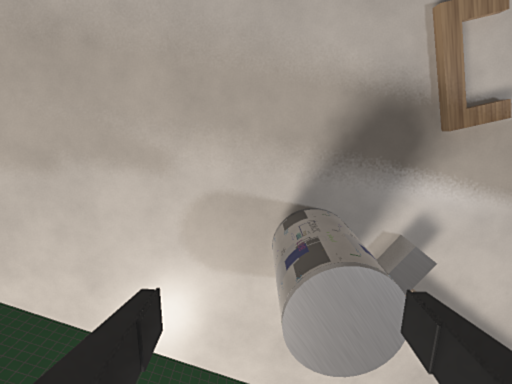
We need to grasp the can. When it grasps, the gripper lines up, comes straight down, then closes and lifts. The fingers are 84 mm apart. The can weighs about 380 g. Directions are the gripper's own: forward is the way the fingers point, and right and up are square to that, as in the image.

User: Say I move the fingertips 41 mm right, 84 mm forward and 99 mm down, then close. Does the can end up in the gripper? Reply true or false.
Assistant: false

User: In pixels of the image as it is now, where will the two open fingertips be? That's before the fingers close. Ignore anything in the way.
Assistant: (265, 358) and (385, 359)

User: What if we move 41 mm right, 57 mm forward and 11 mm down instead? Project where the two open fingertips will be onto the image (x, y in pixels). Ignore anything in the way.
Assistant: (270, 261) and (425, 263)

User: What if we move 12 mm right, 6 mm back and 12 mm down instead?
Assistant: (194, 351) and (443, 354)

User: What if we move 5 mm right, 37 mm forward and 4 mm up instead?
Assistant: (197, 252) and (377, 254)

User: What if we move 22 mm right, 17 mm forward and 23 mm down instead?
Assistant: (230, 332) and (429, 334)

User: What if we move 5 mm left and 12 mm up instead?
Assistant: (144, 278) and (392, 281)

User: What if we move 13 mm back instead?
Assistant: (148, 335) and (423, 338)
